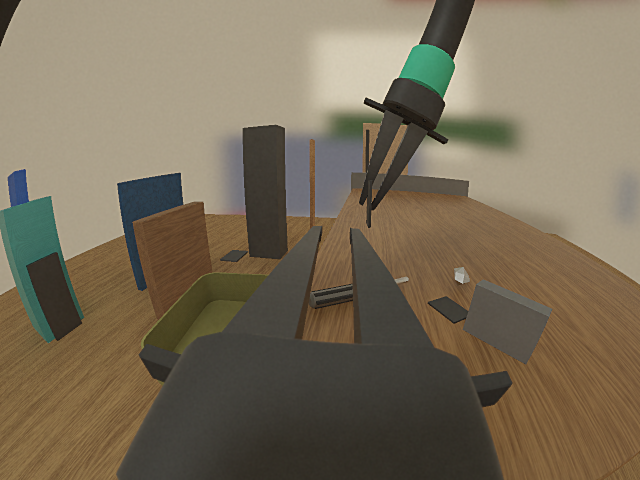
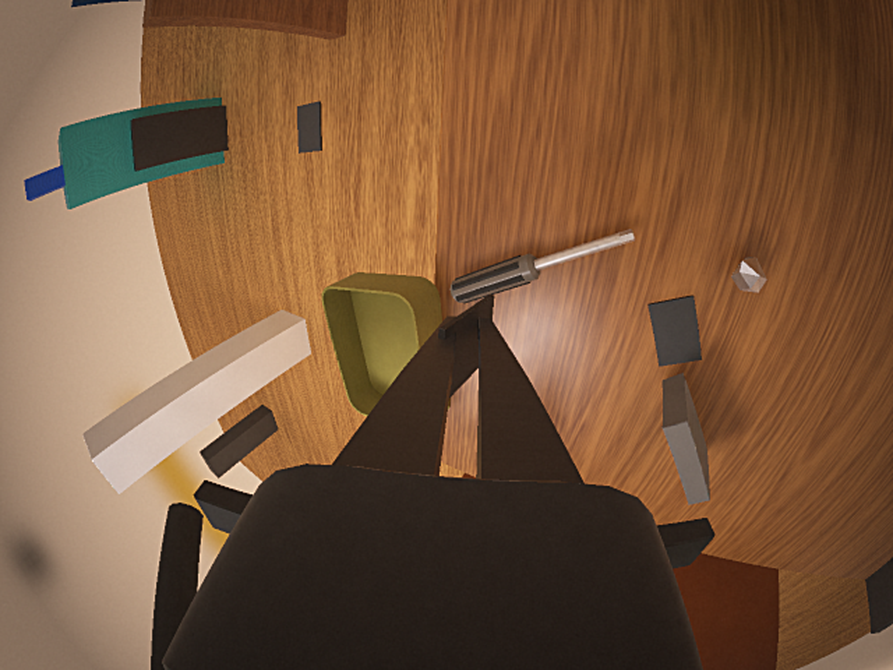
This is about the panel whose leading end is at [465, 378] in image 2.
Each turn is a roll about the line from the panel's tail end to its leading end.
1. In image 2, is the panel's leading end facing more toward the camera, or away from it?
Away

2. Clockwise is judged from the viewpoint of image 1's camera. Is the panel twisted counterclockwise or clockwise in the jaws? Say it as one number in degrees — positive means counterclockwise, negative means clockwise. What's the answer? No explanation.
23.8
